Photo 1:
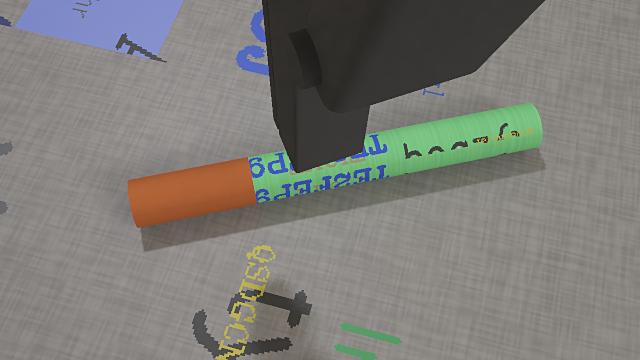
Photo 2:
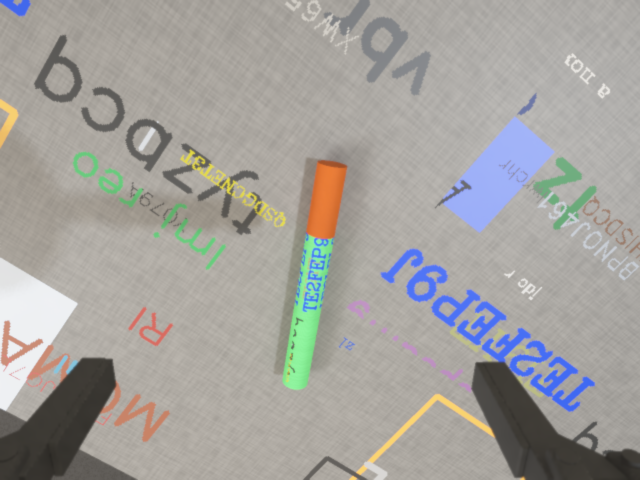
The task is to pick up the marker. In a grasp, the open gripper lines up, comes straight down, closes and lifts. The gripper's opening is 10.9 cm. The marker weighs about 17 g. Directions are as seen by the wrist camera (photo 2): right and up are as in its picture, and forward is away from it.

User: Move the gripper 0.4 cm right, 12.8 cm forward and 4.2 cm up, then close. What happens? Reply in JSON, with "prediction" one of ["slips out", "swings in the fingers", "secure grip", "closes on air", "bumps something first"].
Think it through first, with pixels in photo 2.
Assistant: Open fingertips: [216, 236] and [408, 239]
Their height above the table: 0.6 cm
Way in: clear.
The fingers overlap it by 1.0 cm from their tips.
Width at the pads: 1.6 cm
Once gripped, the pads press on it head-on.
Weight: about 17 g
Center of mass: [312, 281], 2.8 cm horizontally from the middle of where it's gripped
The pads can hold that.
Answer: {"prediction": "secure grip"}
